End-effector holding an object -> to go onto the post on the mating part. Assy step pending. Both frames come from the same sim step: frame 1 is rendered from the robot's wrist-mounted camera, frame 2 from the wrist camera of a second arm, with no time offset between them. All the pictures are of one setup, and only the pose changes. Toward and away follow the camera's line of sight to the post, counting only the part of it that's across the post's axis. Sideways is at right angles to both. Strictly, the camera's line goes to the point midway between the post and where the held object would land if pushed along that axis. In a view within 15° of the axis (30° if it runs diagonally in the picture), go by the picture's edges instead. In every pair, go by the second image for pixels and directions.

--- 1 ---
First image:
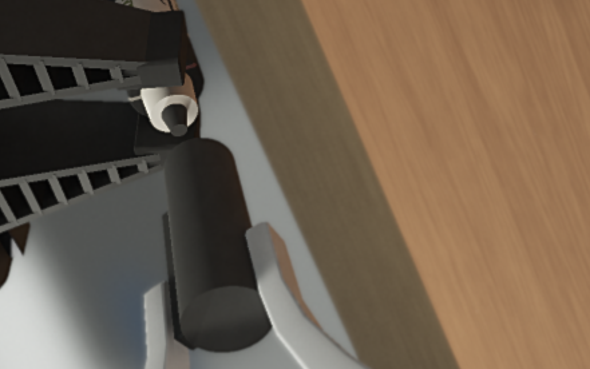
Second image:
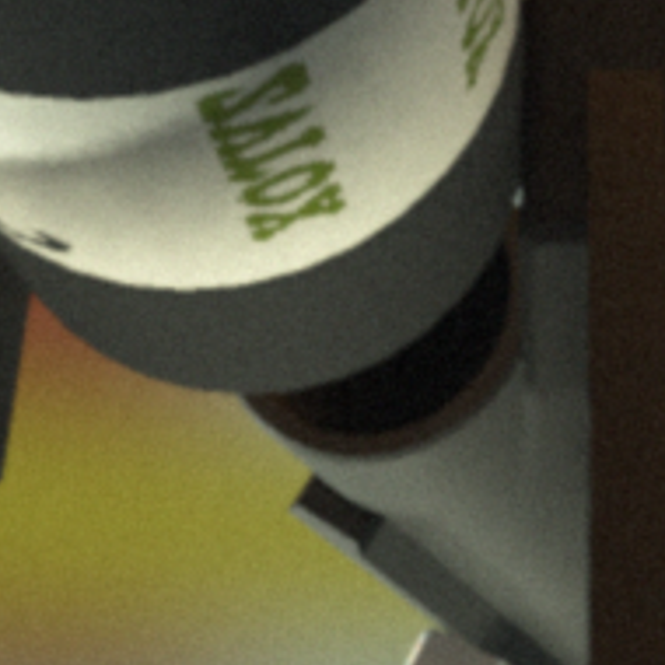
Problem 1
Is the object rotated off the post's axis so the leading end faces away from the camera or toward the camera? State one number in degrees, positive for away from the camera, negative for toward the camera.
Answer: 10
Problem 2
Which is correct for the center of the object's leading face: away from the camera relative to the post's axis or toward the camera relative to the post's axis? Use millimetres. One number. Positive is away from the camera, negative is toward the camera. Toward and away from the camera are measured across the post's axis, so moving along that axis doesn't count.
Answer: 1.0
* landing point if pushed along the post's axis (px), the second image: (347, 205)
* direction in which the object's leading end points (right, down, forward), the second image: [-0.25, -0.46, -0.85]

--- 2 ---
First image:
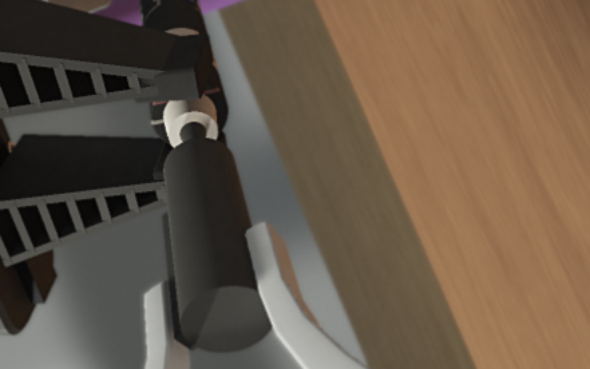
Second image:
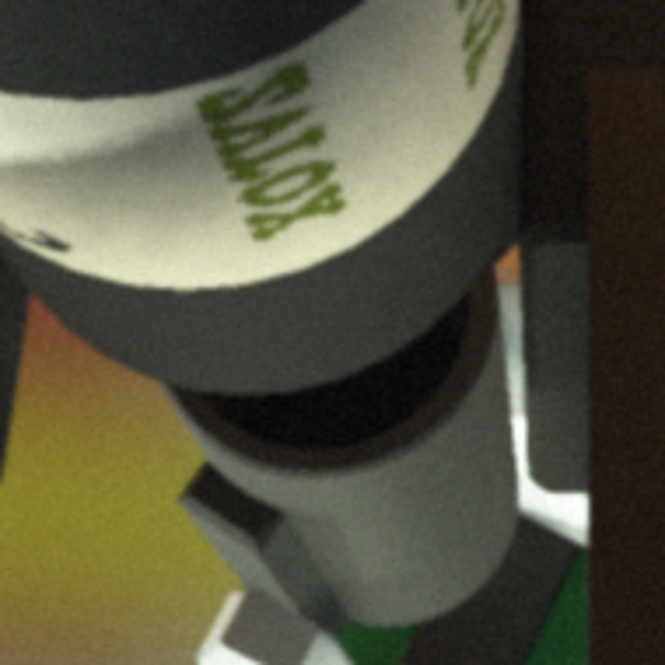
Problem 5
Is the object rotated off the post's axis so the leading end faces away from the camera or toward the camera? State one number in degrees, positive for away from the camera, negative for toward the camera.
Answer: 0
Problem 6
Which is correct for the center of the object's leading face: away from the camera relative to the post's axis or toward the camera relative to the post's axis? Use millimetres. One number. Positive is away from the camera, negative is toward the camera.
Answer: 0.0
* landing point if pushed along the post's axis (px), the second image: (300, 243)
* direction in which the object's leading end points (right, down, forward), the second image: [0.00, -0.38, -0.92]

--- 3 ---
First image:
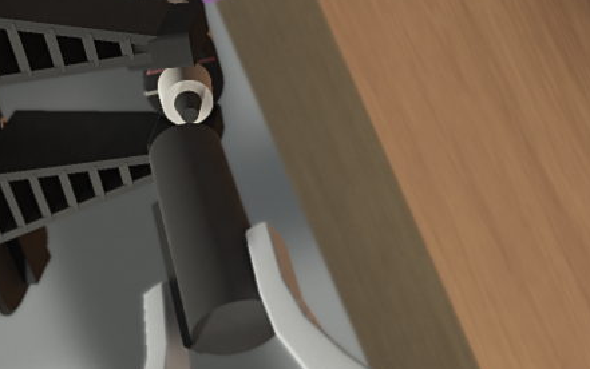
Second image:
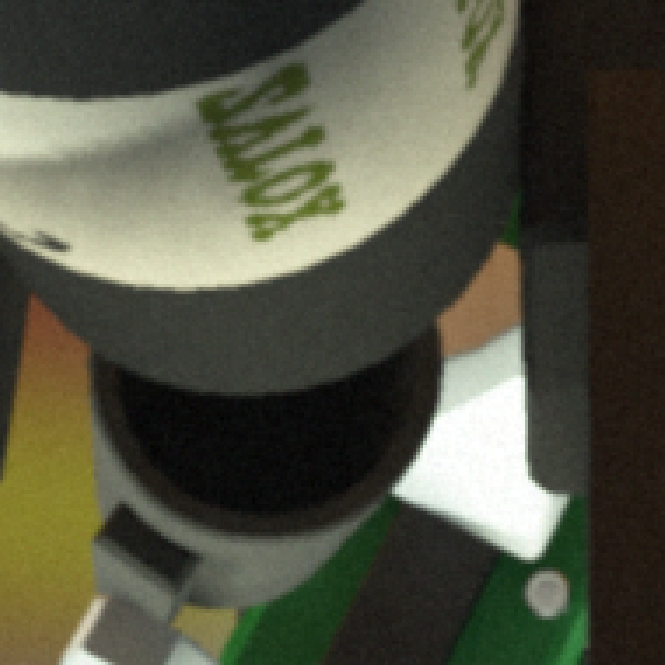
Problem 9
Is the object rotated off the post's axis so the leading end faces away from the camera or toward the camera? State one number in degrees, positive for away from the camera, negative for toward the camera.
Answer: -8
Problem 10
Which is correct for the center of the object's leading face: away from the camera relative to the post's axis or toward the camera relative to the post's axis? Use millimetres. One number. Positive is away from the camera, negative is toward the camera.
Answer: -1.4
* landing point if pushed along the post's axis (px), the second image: (239, 302)
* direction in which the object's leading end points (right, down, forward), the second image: [0.17, -0.31, -0.94]

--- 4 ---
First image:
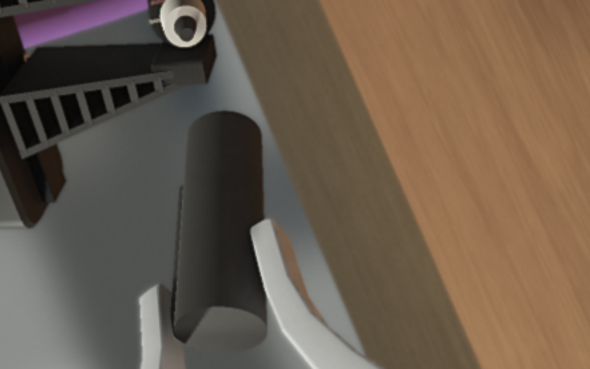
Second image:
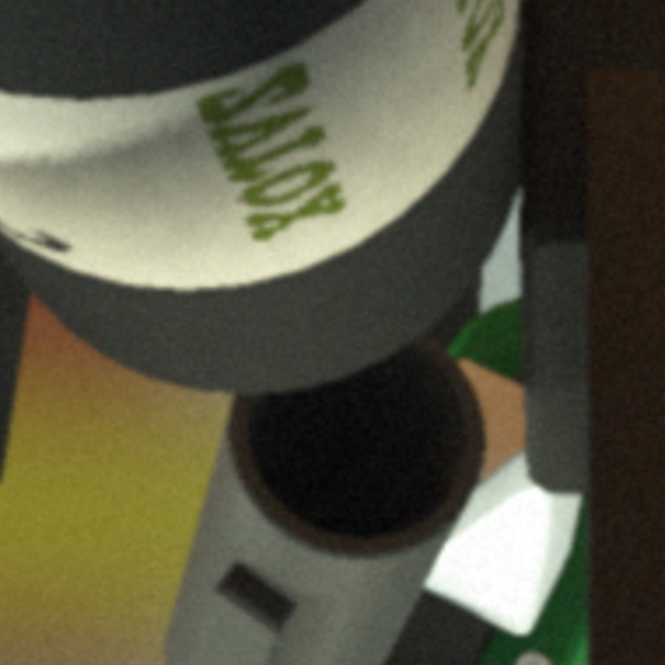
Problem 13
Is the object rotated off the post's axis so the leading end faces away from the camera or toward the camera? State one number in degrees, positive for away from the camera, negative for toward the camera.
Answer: 4
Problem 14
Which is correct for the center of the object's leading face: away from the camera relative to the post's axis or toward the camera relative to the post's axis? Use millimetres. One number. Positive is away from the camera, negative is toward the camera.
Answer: 4.0
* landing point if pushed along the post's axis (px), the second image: (259, 169)
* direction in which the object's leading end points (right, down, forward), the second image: [0.22, -0.52, -0.82]
